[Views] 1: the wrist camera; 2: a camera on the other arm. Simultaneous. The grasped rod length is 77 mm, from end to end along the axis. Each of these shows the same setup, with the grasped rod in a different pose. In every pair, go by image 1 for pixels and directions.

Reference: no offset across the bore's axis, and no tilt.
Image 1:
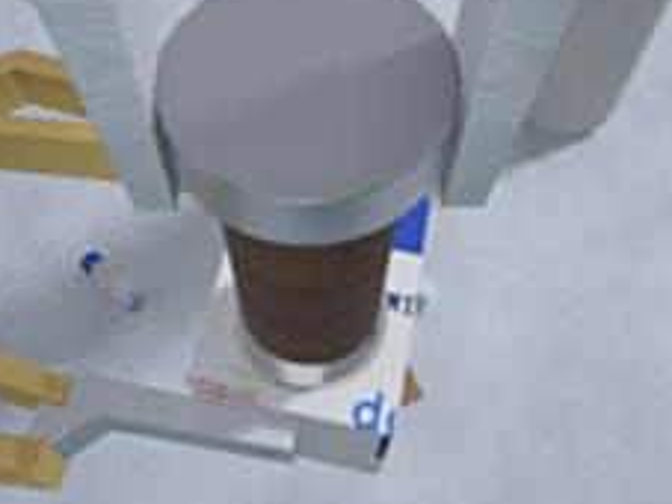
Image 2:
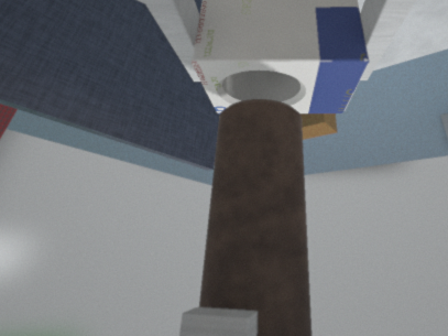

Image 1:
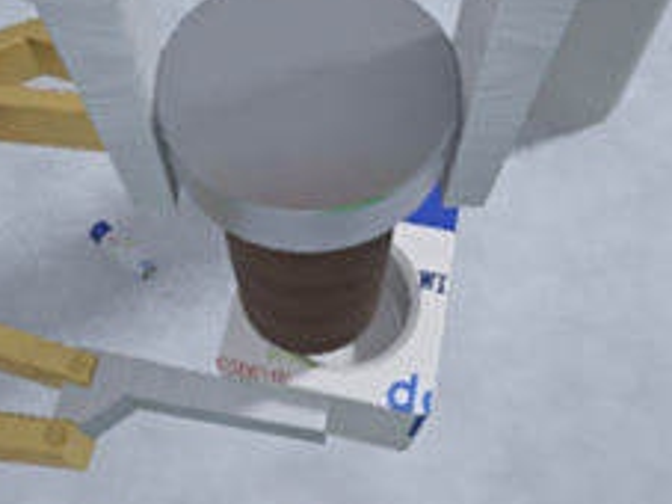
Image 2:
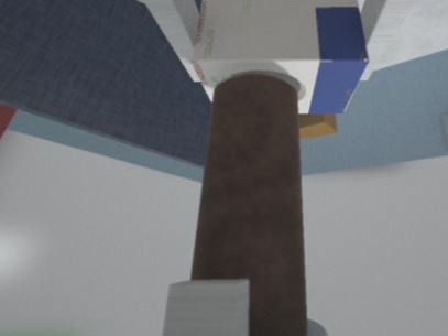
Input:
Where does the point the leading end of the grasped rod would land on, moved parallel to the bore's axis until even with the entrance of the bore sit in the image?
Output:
(309, 293)

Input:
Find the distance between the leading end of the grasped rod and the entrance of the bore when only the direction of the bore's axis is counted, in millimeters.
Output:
2.8 mm

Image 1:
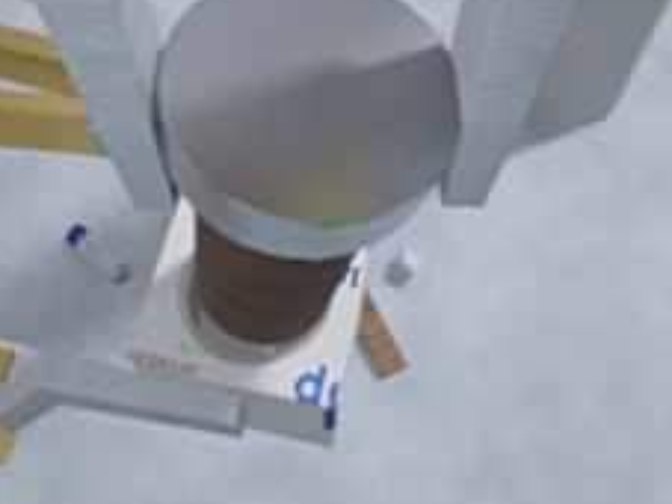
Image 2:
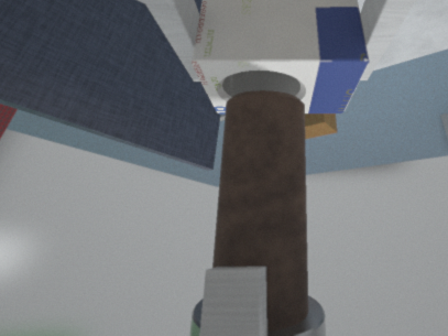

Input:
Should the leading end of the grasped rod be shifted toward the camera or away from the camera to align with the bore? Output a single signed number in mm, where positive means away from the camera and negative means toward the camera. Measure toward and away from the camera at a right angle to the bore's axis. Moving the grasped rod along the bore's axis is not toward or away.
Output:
-0.7

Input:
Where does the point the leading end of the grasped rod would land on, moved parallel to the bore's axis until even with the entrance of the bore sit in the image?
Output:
(265, 282)

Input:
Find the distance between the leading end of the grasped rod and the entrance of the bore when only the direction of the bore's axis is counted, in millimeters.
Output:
2.6 mm

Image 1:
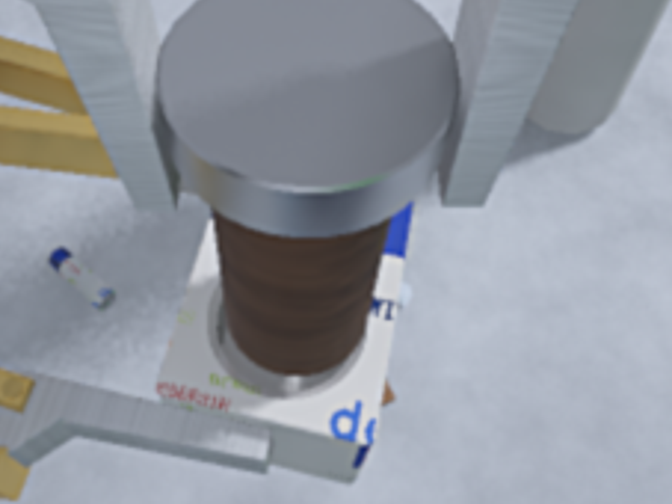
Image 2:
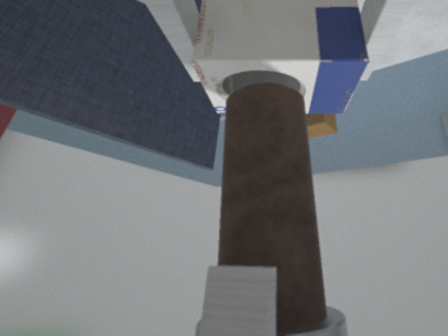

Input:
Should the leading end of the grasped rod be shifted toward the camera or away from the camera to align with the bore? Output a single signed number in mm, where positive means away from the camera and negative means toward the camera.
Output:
-1.1

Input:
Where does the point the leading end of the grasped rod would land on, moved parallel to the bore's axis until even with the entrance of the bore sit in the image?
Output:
(296, 314)

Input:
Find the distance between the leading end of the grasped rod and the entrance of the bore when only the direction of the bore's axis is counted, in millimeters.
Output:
1.9 mm
